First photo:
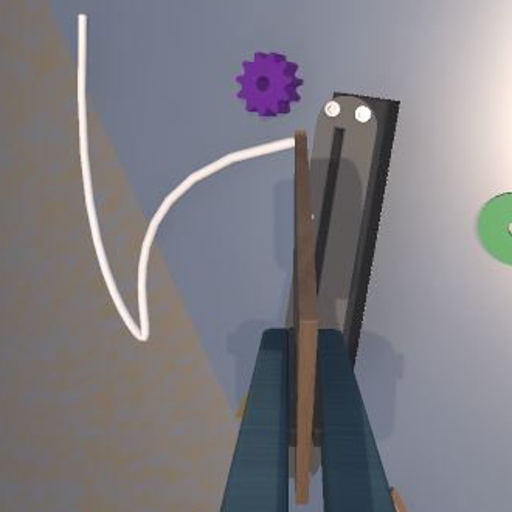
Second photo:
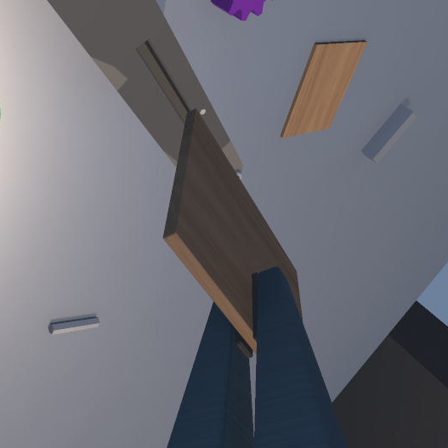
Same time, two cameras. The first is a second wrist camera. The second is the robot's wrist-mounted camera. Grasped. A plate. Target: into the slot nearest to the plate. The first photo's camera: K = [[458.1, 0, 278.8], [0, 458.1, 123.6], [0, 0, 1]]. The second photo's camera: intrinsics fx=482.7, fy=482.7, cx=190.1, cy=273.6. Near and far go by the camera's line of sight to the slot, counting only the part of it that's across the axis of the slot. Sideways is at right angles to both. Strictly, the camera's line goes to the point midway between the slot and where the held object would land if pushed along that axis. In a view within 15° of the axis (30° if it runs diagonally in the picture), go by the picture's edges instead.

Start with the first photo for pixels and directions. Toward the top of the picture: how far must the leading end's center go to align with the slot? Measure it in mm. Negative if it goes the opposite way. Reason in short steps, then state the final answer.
Leading end at (298, 226), slot at (324, 219)
Gap along the axis ≈ 35.3 mm
Pushed straight in, it lands at (325, 202)
Its miss has a component of 16.8 px toward the top of the picture
Scale that way ≈ 2.7 px/mm
Offset = 16.8 / 2.7 = 6.2 mm
Final answer: -6.2
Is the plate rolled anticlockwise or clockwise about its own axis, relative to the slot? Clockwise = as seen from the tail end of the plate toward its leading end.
Anticlockwise
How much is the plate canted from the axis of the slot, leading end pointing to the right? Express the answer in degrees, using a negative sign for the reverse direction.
-15
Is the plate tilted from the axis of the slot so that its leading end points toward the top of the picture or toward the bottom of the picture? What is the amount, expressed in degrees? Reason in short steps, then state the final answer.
Leading end at (298, 226)
50 mm back along its center line: (303, 405)
If it were straight, that would be at (225, 293)
The difference has a component of 121.8 px toward the bottom of the picture
At about 5.01 px/mm, that's 121.8 / 5.01 = 24.3 mm
Its tail end leans asin(24.3 / 50) = 29° that way, so its leading end points toward the top of the picture
Final answer: 29° up
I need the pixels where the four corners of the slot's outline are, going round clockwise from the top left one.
(334, 127), (344, 129), (315, 308), (306, 305)
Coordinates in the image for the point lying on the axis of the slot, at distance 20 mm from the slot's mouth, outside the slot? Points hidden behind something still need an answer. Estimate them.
(311, 233)
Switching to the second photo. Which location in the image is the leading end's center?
(248, 201)
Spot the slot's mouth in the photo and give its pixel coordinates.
(189, 120)
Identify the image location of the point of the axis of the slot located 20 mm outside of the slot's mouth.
(217, 159)
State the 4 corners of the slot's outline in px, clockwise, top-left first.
(137, 49), (148, 41), (225, 169), (218, 174)
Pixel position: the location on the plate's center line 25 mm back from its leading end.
(249, 253)
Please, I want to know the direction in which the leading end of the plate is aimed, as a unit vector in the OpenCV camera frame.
[0.08, -0.68, 0.73]
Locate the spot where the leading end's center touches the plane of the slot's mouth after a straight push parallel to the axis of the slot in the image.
(198, 130)
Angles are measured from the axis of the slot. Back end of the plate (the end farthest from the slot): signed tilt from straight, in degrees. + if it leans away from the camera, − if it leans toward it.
-29°
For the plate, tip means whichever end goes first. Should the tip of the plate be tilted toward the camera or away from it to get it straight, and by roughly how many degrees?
Toward the camera, 29°
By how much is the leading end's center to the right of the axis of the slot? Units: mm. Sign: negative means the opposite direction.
0.4
